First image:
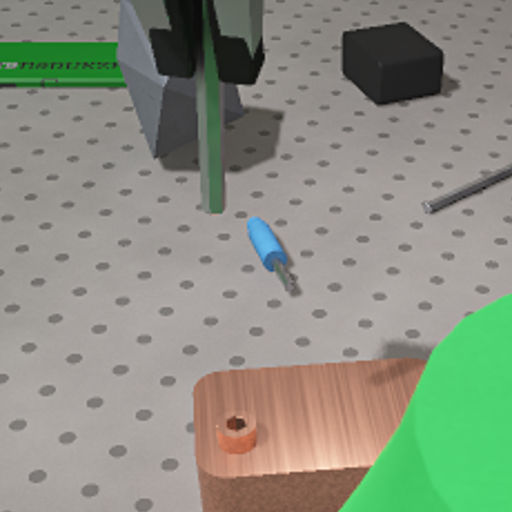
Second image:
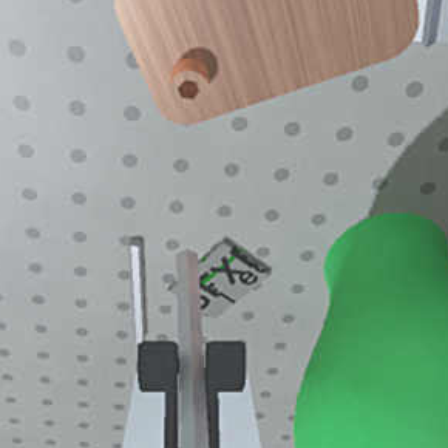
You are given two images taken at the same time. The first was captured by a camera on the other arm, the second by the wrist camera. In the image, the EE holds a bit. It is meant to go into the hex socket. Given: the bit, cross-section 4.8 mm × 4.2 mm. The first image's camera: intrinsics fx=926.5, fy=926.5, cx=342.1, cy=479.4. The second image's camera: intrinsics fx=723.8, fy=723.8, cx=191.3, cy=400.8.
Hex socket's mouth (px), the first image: (236, 423)
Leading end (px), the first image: (213, 210)
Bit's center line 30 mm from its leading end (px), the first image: (208, 49)
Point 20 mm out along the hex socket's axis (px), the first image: (230, 359)
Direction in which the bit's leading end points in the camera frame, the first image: [-0.07, 0.73, 0.68]
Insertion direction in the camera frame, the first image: [-0.02, 0.69, 0.73]
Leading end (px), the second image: (186, 258)
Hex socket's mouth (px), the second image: (188, 90)
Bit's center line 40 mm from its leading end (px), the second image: (193, 413)
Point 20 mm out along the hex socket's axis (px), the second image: (188, 137)
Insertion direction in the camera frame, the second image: [0.00, -0.79, 0.61]
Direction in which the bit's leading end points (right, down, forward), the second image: [-0.03, -0.75, 0.66]
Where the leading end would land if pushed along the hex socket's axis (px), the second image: (187, 96)
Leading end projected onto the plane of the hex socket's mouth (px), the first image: (233, 428)
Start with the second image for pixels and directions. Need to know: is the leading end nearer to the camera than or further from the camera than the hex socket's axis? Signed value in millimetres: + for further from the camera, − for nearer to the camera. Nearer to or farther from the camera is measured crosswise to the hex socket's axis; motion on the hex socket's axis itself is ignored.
1.8
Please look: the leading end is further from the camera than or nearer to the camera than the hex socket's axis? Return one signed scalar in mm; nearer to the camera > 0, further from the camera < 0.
-1.8
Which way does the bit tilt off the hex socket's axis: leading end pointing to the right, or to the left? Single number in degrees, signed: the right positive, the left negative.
-2
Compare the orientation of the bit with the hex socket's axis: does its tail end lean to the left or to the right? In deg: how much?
Right, 2 deg
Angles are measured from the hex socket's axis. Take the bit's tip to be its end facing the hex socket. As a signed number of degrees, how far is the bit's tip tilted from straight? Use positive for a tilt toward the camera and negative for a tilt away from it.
-4°
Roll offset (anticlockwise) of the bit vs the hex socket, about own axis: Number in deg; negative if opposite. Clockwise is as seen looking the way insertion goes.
-20
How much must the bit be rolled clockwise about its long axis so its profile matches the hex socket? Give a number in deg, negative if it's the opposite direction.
-20
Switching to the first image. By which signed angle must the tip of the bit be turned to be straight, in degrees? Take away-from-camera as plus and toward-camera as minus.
+3°
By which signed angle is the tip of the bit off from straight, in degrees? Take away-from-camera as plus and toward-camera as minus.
-3°
